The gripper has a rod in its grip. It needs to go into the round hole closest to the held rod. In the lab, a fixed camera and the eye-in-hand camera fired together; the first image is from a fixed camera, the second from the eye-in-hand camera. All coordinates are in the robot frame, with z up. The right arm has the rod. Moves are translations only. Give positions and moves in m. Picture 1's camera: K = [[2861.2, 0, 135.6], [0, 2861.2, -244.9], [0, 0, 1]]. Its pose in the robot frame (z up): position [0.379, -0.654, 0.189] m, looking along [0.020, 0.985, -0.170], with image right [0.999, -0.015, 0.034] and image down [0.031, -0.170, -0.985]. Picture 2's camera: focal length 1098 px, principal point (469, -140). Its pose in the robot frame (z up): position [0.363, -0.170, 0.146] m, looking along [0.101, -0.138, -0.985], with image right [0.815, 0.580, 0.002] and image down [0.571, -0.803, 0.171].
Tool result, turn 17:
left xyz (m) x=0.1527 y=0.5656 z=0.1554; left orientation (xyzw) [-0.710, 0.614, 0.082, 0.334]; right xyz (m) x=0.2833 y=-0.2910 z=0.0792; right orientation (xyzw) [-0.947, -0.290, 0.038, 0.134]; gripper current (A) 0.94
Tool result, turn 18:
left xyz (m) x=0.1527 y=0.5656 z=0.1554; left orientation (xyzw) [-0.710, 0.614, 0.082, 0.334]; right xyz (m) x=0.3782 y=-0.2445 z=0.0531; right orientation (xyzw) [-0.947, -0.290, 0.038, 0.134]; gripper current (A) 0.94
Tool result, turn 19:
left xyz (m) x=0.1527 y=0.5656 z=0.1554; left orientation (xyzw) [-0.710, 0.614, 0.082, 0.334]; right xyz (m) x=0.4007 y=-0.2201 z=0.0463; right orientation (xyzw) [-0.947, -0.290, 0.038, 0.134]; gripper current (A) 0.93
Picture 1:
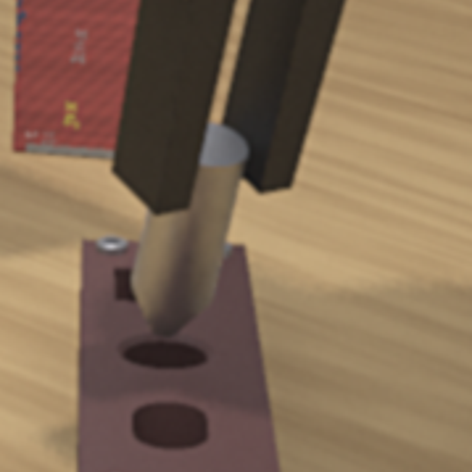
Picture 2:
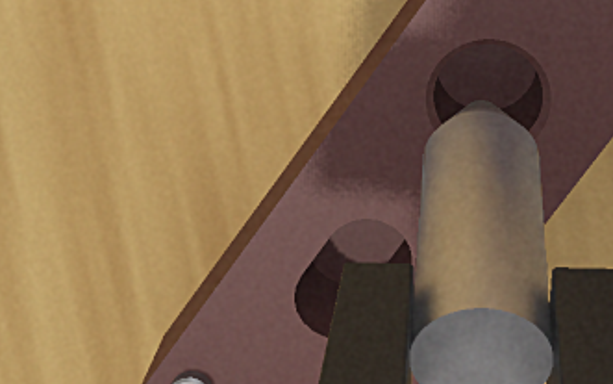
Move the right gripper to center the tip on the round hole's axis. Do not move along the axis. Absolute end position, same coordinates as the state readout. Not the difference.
x=0.4013 y=-0.2193 z=0.0463

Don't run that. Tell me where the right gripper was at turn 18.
x=0.3782 y=-0.2445 z=0.0531

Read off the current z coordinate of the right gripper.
0.0463 m

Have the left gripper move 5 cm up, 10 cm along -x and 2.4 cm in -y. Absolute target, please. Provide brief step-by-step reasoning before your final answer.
Now at x=0.1527 y=0.5656 z=0.1554
Move by x=-0.1000 y=-0.0240 z=0.0500
x: 0.1527 - 0.1000 = 0.0527
y: 0.5656 - 0.0240 = 0.5416
z: 0.1554 + 0.0500 = 0.2054
=> x=0.0527 y=0.5416 z=0.2054
